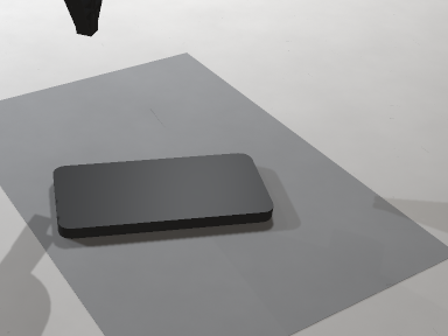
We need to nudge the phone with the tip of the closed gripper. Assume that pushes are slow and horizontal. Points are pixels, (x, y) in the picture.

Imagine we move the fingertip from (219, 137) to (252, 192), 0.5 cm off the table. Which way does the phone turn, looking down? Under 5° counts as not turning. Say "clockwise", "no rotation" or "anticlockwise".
clockwise
